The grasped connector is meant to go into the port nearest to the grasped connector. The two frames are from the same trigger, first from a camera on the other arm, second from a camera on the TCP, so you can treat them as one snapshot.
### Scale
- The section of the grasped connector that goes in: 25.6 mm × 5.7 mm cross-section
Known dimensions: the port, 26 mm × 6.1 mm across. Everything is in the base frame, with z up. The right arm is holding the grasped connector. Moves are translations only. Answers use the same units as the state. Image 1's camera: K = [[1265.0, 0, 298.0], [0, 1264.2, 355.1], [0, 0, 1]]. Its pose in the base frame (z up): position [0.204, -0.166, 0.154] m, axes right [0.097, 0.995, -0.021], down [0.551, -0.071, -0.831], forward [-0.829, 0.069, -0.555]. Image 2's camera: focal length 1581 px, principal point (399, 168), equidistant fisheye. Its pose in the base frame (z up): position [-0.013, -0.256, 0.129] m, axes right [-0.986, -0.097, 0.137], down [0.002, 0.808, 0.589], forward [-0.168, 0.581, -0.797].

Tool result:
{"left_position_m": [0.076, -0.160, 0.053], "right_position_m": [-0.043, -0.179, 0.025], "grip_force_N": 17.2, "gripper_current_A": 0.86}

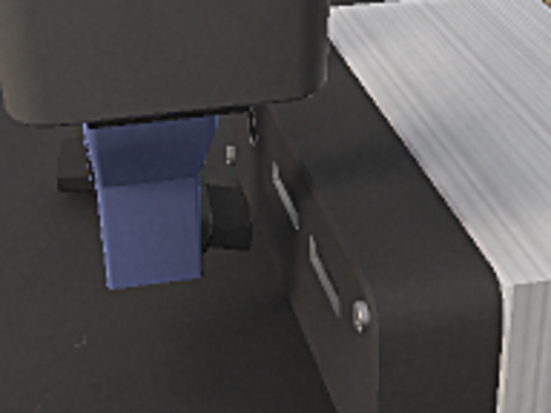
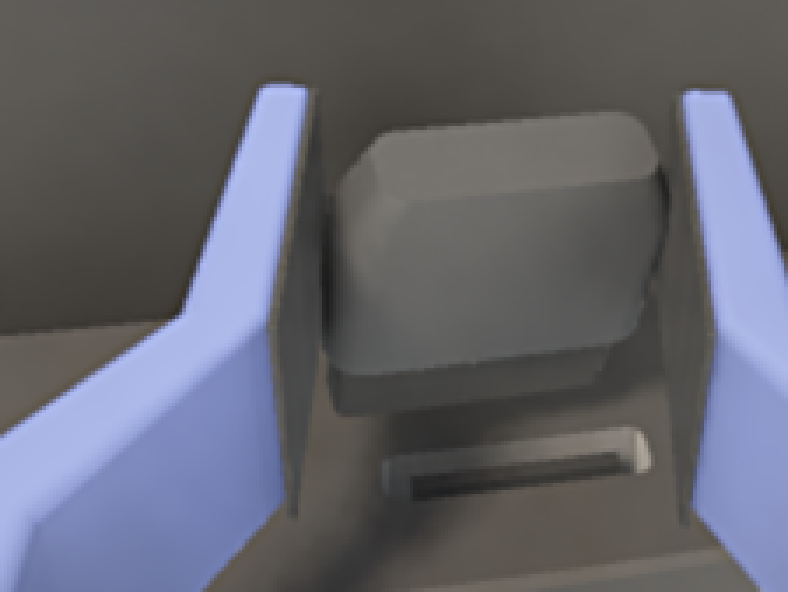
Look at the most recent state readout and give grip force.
17.2 N
